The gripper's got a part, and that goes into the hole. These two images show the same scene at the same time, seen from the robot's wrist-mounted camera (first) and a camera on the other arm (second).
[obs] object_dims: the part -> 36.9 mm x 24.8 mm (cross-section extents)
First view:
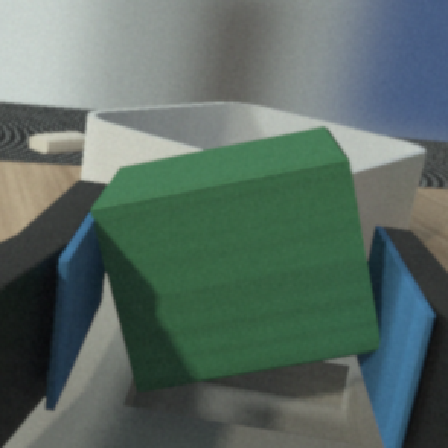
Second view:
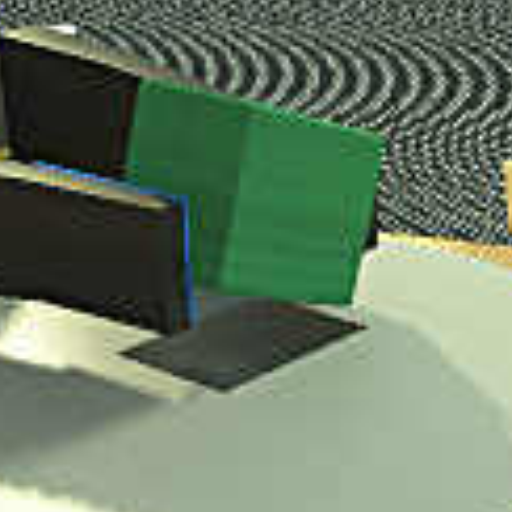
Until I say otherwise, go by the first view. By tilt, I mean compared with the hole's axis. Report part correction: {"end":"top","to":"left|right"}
{"end":"top","to":"right"}

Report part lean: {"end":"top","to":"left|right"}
{"end":"top","to":"left"}

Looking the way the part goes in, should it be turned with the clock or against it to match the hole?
With it

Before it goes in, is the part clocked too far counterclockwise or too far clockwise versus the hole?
counterclockwise

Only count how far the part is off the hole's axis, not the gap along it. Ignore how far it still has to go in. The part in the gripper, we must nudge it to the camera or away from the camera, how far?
Away from the camera, 1.9 mm.

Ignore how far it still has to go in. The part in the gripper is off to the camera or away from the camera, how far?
To the camera, 1.9 mm.

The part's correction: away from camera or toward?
Away from the camera.
